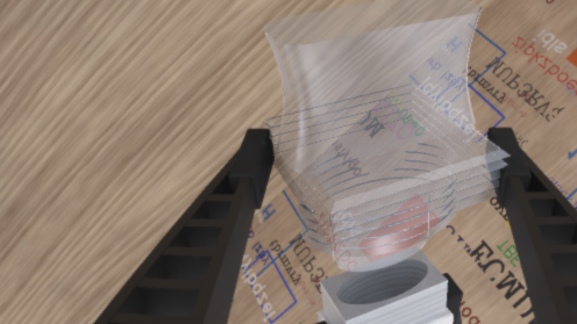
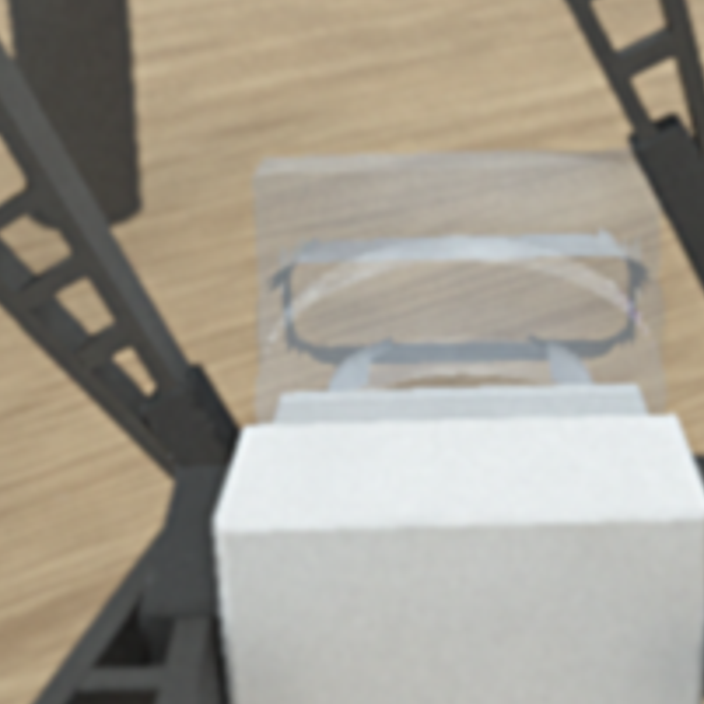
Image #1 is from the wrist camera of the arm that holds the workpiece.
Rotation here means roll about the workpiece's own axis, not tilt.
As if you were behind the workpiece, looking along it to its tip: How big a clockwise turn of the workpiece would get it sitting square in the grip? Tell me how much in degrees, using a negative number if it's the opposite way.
27
